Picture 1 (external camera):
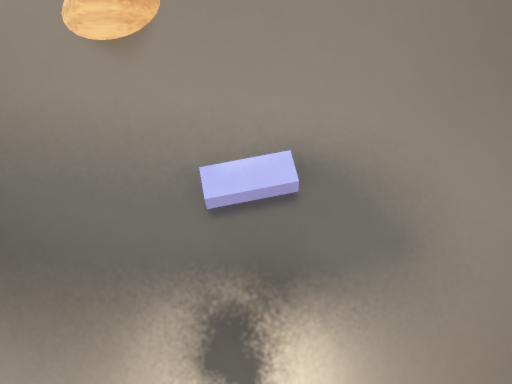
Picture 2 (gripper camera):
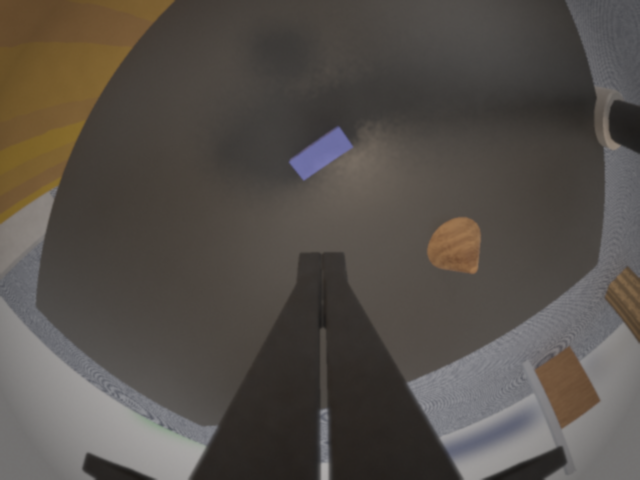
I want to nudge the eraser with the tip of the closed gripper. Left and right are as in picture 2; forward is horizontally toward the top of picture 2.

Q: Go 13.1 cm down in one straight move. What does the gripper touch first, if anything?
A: Nothing
